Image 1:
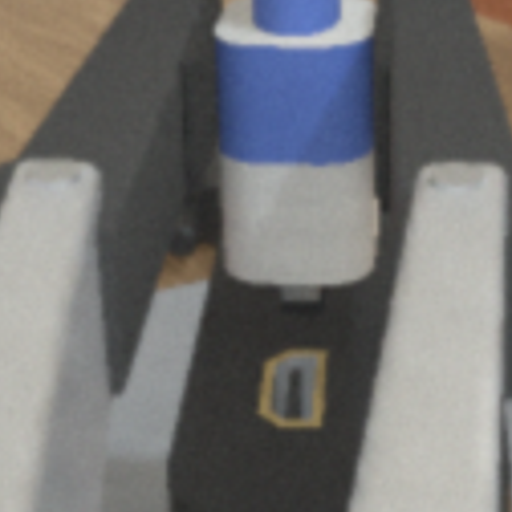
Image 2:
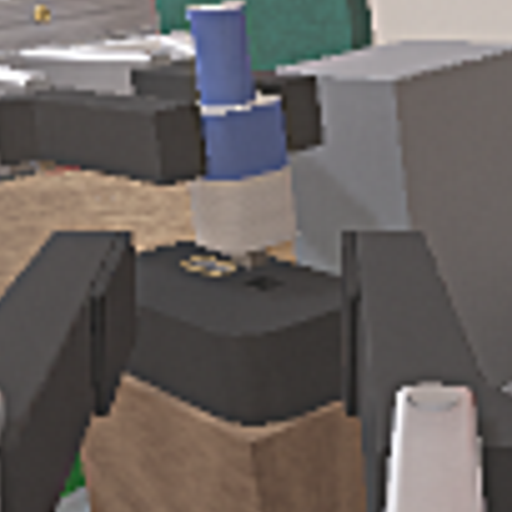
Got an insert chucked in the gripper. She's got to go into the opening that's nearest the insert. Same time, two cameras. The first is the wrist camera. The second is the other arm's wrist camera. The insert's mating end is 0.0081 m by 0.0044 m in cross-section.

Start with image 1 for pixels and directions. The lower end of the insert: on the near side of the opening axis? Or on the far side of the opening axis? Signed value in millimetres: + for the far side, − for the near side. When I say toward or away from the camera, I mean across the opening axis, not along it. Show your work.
Image 1: leading end at [303, 285], opening at [302, 297]
Image 2: leading end at [249, 262], opening at [264, 283]
Let g be the gap along the axis, d the offset away from image 1's camera, and s the offset to the right in image 1
s ≈ 0.1 mm
In image 1 it looks 1.5 mm out along the axis: 0.88 g + 0.47 d = 1.5
In image 2 it looks 4.7 mm out along the axis: 0.96 g - 0.24 d - 0.17 s = 4.7
Solving: g = 3.9 mm, d = -4.1 mm
Answer: -4.1
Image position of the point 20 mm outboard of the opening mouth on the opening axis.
[299, 151]
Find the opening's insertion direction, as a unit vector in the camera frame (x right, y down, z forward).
[0.00, 0.97, 0.25]
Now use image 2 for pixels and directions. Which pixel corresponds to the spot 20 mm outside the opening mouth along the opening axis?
[252, 190]
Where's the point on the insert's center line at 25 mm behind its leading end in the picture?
[234, 146]
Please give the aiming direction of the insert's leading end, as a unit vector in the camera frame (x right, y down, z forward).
[0.12, 0.97, 0.23]
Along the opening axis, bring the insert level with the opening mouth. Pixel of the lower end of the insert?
[252, 280]
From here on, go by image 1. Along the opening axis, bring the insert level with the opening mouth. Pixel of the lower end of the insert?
[304, 313]
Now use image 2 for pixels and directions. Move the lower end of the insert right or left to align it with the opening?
Right
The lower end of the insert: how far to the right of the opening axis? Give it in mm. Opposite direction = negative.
-2.5
